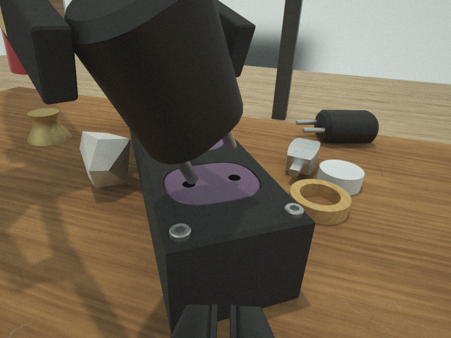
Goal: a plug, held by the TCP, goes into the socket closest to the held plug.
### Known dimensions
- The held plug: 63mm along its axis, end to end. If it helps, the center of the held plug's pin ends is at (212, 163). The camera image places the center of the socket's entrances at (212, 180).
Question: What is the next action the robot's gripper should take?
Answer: Tilt the plug's back end 17.1 degrees right and 25.2 degrees farther from the camera, pivoting on its leading end. Twist it 19.2 degrees clockwise, as seen from its back end. Move the plug 0.51 cm farther from the camera. Then guide it straight in.
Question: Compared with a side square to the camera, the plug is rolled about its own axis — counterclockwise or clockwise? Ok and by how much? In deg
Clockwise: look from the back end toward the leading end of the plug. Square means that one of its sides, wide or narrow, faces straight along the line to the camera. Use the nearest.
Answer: 20.1 degrees counterclockwise
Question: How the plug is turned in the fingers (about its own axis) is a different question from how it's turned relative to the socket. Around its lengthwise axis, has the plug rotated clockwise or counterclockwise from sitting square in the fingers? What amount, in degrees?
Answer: 0.3 degrees counterclockwise
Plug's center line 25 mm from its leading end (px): (189, 114)
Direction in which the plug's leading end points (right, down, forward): [0.25, 0.57, 0.78]
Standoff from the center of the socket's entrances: 1.06 cm
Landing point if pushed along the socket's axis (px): (212, 187)
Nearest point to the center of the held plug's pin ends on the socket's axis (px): (212, 157)
